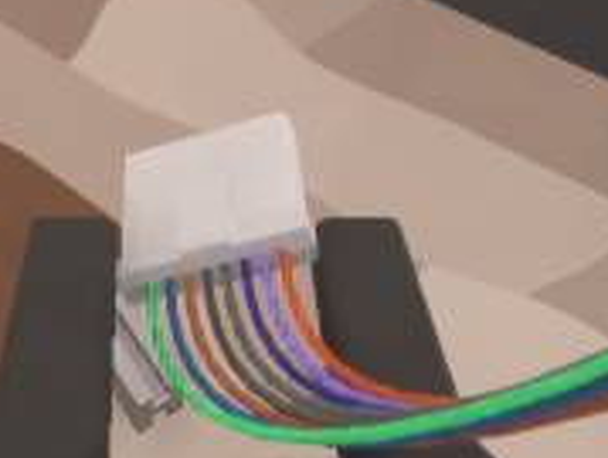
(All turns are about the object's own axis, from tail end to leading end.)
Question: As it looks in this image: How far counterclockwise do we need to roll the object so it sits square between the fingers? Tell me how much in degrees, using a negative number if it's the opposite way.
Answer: -22
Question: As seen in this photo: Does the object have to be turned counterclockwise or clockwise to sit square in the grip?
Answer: Clockwise
